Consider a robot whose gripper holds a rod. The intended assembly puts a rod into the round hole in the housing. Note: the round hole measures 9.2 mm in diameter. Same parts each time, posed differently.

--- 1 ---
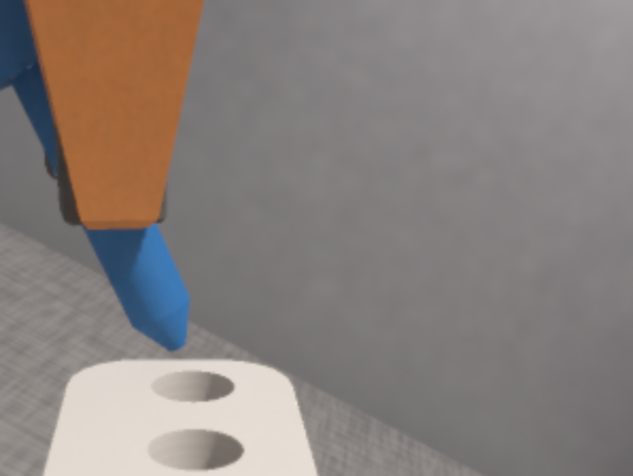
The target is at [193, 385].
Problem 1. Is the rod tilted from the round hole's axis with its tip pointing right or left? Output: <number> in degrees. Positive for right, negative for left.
+26

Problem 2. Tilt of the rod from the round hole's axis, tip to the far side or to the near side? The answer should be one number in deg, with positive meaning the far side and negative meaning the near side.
-4

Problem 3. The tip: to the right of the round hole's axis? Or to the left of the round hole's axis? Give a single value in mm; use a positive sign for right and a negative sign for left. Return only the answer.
-2
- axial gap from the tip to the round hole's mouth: 1 mm

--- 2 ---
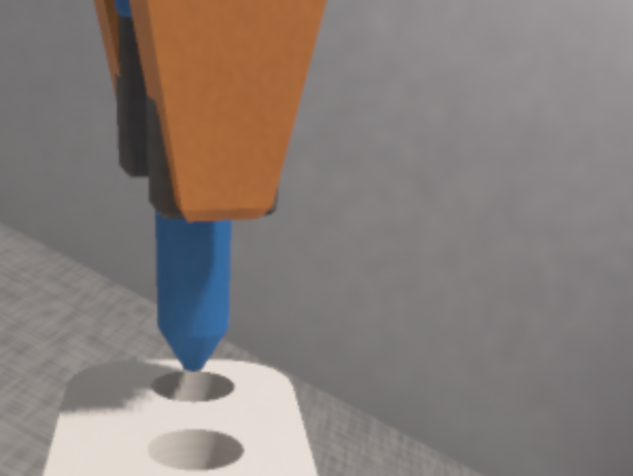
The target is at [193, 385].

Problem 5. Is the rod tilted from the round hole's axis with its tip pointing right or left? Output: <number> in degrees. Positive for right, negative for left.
0

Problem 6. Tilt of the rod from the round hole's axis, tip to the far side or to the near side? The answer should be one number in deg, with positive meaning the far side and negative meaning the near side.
0

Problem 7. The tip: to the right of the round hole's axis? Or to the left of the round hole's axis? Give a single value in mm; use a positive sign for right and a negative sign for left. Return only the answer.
0
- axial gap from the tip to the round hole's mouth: 2 mm

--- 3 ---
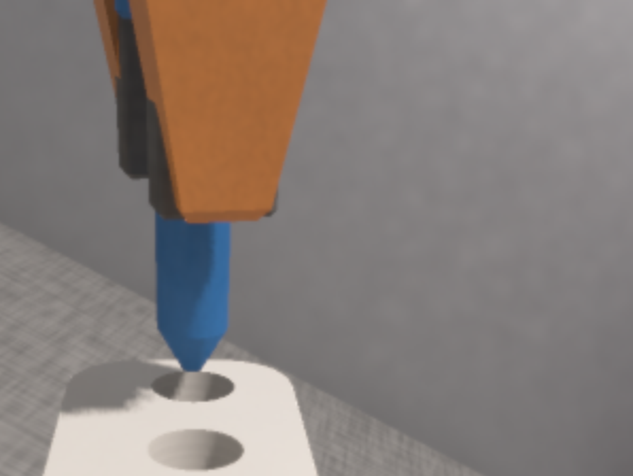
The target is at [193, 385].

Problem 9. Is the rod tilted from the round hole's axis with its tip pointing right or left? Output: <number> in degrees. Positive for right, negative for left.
0

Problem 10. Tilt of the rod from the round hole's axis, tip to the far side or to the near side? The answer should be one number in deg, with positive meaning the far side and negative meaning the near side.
0

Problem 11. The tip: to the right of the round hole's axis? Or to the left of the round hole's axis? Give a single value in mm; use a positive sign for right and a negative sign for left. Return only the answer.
0
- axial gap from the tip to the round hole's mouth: 2 mm

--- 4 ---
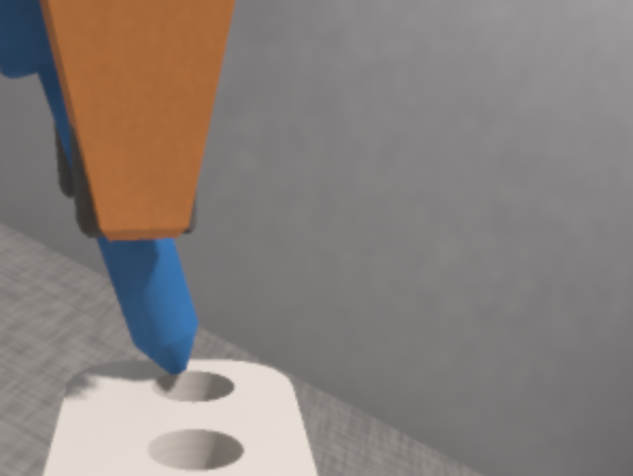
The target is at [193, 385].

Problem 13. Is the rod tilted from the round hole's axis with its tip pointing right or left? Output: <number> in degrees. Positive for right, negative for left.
+17

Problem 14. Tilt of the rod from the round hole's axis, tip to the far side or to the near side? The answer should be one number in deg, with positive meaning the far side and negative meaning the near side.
+3

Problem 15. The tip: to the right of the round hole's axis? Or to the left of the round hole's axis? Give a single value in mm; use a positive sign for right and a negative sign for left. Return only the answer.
-2
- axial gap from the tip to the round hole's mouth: 0 mm

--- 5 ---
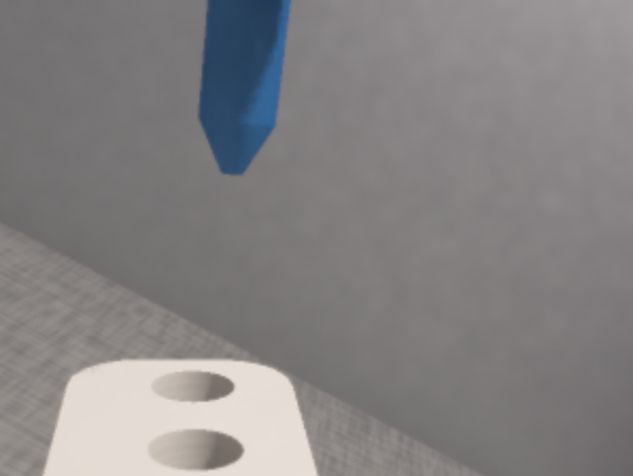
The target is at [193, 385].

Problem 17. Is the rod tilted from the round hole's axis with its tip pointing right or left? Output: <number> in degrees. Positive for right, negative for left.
-5

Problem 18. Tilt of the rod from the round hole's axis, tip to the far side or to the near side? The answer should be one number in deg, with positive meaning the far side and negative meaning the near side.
-6

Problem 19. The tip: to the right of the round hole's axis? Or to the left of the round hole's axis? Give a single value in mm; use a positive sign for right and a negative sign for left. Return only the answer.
+4
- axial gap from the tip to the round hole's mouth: 20 mm

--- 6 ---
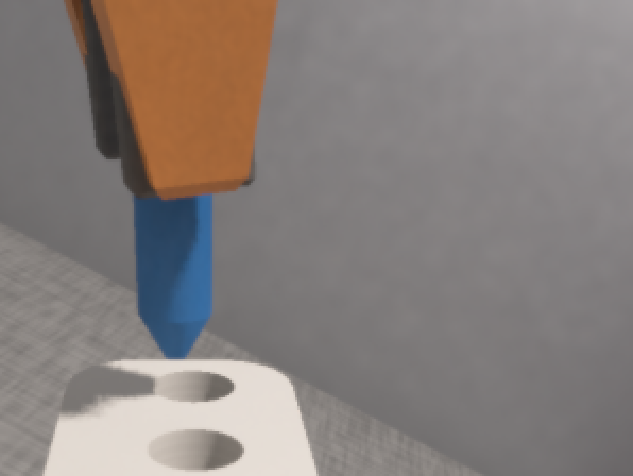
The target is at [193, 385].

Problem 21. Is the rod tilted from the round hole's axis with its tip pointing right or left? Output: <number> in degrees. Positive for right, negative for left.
0

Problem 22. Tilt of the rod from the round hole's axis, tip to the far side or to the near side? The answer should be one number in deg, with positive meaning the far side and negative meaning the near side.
-2

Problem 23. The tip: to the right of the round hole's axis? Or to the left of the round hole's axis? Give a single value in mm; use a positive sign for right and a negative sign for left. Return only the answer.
-2
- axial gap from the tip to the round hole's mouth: 4 mm

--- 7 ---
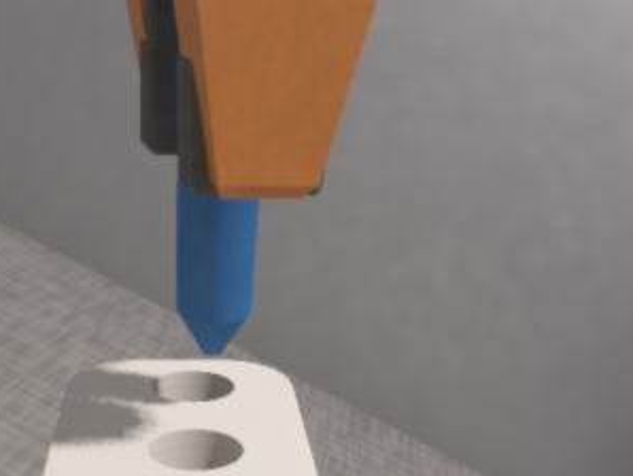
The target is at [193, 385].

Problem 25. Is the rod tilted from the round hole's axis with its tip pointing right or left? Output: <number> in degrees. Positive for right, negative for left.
-1

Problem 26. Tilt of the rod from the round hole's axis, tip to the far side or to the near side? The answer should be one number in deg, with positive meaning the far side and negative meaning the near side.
+7

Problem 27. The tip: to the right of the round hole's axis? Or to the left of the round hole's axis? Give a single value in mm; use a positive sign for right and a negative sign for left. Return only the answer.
+2
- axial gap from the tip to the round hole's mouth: 5 mm
